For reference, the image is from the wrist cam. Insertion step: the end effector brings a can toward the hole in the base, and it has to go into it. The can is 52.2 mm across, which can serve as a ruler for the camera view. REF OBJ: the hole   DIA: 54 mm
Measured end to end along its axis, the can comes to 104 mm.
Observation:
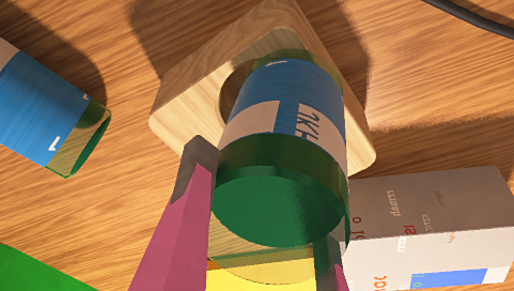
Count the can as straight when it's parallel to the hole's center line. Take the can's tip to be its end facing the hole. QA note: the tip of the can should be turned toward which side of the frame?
Left
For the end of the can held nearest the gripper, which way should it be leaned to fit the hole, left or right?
right
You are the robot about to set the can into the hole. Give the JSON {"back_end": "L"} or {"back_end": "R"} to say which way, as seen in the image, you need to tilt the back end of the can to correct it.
{"back_end": "R"}
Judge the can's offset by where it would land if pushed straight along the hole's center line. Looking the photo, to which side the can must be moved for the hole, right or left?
Left
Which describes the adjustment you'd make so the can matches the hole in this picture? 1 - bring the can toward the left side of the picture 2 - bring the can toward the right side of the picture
1
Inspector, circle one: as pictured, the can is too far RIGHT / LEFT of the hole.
Right
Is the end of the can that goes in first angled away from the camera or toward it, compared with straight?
away
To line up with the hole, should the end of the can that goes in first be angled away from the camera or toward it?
toward
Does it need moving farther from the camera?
Yes.
